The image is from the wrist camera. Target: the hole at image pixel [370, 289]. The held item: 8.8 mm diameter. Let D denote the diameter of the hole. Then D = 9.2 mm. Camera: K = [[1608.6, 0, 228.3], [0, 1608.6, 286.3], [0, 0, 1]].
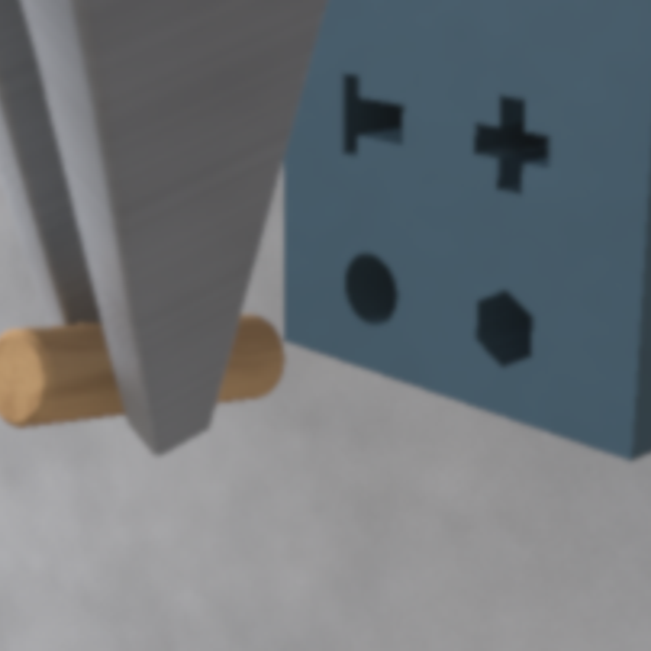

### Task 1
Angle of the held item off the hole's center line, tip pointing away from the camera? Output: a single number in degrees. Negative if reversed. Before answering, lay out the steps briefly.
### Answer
If it were straight, the held item would be seen about 51° from end-on
It's seen about 39° from end-on
Its rear end leans 51 - 39 = 12° toward the camera, so its tip points away from the camera
Final answer: +12

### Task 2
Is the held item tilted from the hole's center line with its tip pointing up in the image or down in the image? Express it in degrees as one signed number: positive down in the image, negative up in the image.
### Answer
+7

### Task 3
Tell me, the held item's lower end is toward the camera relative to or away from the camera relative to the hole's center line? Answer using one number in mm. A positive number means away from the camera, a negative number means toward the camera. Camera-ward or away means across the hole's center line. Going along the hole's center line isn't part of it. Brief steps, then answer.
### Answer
Tip at [255, 356], hole at [370, 289]
Gap along the axis ≈ 32.4 mm
Pushed straight in, it lands at [464, 294]
Its miss has a component of 89.1 px toward the camera
Scale that way ≈ 5.93 px/mm
Offset = 89.1 / 5.93 = 15.0 mm
Final answer: -15.0

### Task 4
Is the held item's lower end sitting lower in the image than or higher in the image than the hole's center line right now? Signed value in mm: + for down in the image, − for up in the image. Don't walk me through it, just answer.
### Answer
+3.7

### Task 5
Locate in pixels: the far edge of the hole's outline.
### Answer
[346, 296]

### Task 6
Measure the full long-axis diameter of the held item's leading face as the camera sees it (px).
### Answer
72 px

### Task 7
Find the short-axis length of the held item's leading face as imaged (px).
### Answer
56 px

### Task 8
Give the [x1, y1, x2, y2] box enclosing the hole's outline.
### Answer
[344, 252, 397, 325]

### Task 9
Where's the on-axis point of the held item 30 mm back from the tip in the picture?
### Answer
[43, 376]
